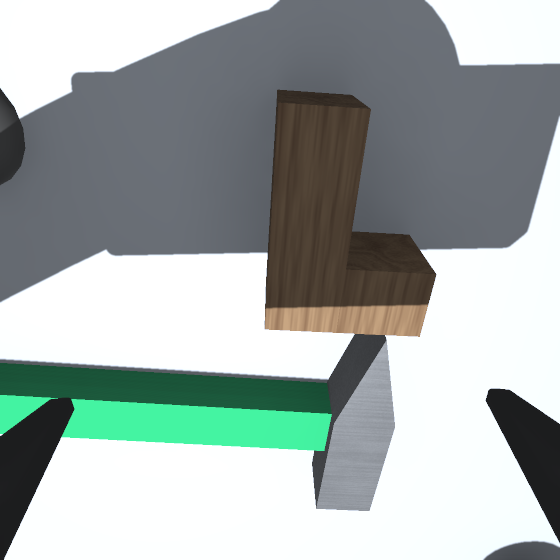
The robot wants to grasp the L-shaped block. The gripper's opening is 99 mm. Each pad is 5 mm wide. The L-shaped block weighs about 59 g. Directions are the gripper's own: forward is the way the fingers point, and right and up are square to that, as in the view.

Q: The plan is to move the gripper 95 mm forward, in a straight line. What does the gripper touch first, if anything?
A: The L-shaped block
